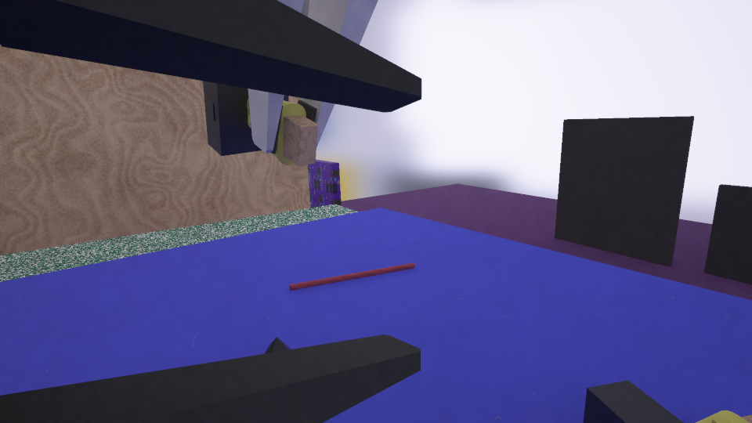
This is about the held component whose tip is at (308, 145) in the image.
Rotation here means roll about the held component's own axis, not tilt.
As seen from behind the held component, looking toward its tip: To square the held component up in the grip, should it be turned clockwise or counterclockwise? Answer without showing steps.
Counterclockwise
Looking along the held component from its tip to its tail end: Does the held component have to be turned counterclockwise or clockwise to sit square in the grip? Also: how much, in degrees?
8° clockwise
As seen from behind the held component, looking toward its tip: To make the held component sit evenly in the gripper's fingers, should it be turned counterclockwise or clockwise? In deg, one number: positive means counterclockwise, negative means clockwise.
8
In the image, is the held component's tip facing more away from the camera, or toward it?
Toward
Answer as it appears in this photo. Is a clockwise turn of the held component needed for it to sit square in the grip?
Yes
